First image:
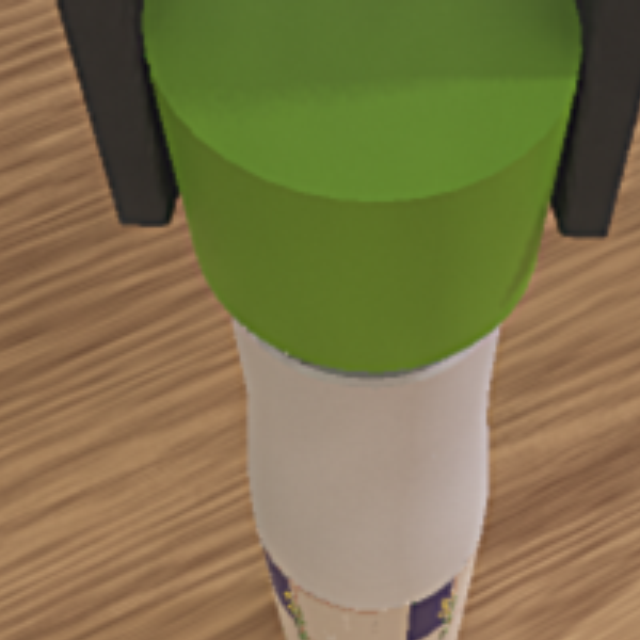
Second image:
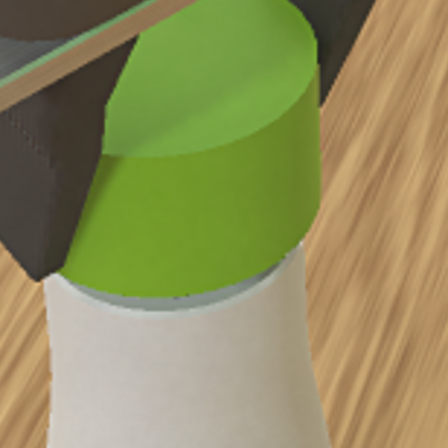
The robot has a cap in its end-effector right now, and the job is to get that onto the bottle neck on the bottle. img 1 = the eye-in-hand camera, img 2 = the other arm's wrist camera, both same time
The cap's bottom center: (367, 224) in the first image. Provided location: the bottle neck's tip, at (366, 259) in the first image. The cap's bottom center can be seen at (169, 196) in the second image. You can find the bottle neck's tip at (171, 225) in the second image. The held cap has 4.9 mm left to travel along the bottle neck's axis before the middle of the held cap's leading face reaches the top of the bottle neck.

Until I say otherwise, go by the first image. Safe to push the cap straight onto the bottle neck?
Yes. It's lined up and straight, so push it straight on.
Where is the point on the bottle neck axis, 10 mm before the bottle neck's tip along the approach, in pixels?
(365, 186)
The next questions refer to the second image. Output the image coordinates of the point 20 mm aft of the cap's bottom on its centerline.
(160, 69)
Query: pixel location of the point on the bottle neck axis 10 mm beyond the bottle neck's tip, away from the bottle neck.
(167, 163)
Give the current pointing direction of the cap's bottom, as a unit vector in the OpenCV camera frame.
[0.01, 0.86, 0.50]
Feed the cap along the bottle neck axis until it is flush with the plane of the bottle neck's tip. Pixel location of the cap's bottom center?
(171, 226)
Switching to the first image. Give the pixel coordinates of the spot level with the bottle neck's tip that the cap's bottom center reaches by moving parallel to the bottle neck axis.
(368, 258)
